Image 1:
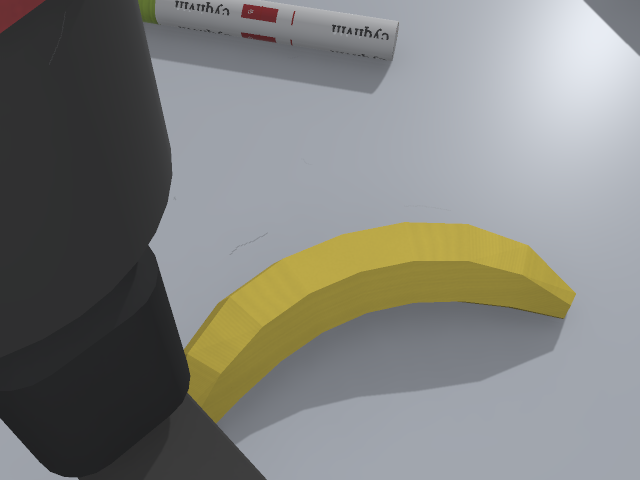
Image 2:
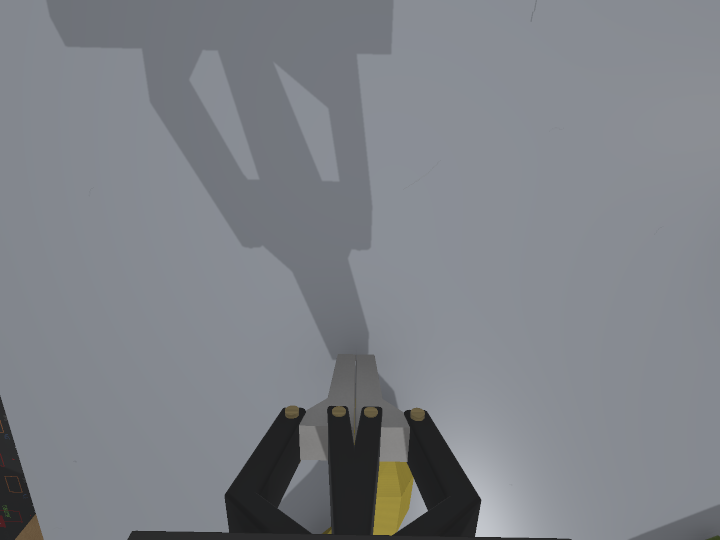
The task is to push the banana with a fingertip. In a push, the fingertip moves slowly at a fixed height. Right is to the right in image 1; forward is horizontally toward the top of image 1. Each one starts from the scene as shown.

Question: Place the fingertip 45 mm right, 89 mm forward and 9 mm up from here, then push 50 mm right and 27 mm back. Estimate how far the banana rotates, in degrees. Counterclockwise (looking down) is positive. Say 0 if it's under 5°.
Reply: -27

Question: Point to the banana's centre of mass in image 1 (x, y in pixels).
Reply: (357, 294)

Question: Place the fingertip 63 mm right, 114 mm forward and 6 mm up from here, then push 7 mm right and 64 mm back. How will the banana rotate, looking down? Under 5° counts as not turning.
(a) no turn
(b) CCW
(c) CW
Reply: c
